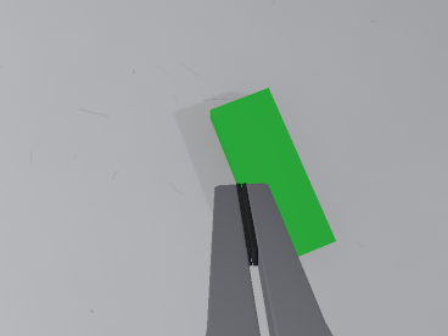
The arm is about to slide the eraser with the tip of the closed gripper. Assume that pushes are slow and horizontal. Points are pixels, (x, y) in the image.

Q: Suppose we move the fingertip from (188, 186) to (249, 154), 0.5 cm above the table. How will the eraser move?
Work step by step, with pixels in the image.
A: In the image, it goes mostly right.
The center of mass is at (269, 175).
The push's line passes above the center of mass.
Pushing right, above the center of mass, turns it clockwise.
Answer: It slides, and turns clockwise by about 15° (seen from above).
